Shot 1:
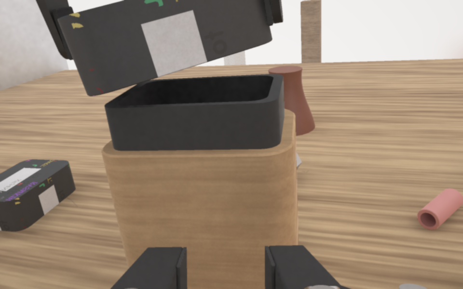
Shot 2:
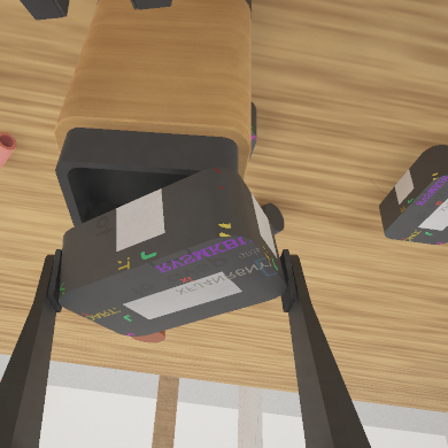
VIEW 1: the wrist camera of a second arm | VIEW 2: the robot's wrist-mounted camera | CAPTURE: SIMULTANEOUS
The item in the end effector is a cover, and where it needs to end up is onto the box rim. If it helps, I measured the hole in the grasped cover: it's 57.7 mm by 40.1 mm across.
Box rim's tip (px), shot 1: (199, 89)
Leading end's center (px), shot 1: (176, 63)
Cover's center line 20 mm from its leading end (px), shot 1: (157, 4)
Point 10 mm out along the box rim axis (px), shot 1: (195, 60)
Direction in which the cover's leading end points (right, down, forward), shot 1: [0.25, 0.91, 0.33]
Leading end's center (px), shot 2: (169, 235)
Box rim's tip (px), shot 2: (148, 207)
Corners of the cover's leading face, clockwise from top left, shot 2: (51, 236), (229, 157), (278, 234), (129, 286)
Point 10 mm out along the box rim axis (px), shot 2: (144, 232)
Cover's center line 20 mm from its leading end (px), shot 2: (174, 289)
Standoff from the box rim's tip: 9 mm
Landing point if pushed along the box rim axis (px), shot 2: (171, 214)
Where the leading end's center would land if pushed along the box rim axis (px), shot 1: (179, 88)

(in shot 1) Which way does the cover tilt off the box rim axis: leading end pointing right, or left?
Right

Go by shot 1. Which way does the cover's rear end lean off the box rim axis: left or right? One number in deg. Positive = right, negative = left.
-9

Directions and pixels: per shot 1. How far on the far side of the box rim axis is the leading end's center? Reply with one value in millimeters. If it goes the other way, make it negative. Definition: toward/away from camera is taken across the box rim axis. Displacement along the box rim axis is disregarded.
5

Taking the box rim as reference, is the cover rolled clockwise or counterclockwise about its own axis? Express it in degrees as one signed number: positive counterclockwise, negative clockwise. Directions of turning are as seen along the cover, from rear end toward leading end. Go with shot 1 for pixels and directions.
30

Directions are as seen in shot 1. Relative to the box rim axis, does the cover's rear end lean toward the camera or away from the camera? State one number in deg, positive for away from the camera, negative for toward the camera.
3

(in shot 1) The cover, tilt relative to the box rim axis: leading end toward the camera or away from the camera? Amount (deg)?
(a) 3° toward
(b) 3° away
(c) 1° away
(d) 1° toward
a

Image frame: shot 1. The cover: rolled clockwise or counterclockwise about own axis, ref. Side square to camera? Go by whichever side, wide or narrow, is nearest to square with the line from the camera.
Counterclockwise

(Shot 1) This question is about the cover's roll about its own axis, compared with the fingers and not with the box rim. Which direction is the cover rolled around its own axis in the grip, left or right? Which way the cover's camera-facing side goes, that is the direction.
Right
